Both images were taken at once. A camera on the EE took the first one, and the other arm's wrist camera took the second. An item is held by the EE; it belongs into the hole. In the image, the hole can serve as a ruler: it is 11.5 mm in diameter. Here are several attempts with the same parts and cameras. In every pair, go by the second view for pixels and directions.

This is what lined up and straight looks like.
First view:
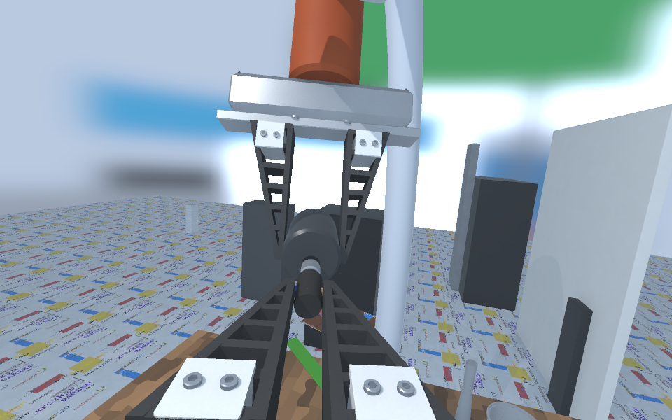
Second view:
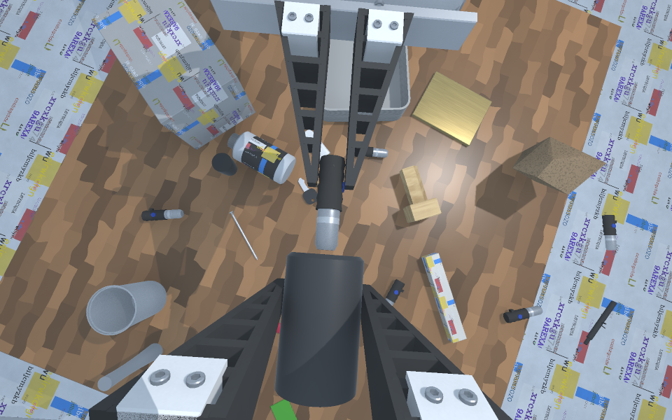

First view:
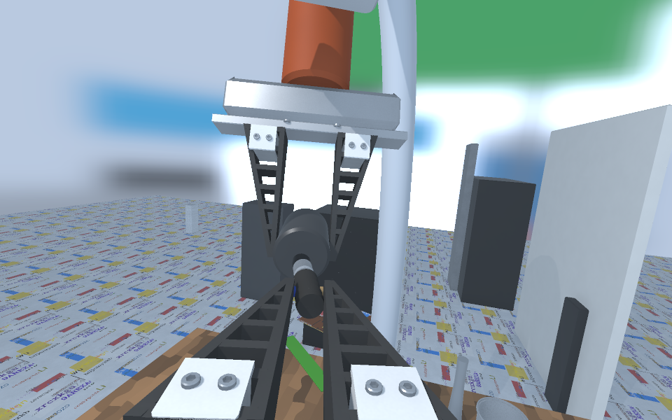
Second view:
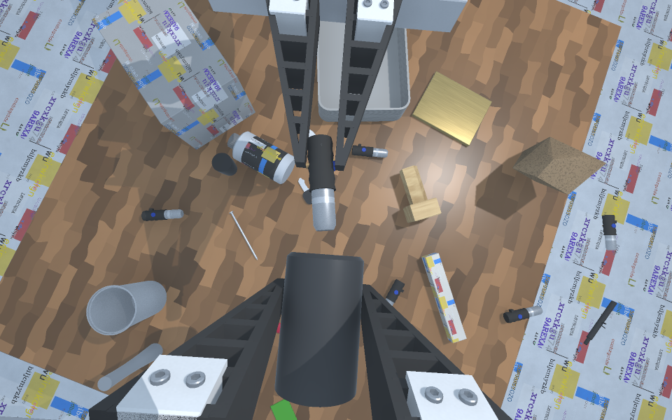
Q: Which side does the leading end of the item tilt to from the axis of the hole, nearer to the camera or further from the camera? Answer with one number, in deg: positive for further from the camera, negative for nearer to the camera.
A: 0
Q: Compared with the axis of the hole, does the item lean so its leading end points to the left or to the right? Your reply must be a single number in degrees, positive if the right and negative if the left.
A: 8
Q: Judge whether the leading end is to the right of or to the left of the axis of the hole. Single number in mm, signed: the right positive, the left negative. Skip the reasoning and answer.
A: -1.0
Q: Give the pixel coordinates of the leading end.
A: (325, 230)
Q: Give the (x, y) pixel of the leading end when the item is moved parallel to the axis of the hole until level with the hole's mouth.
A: (323, 254)
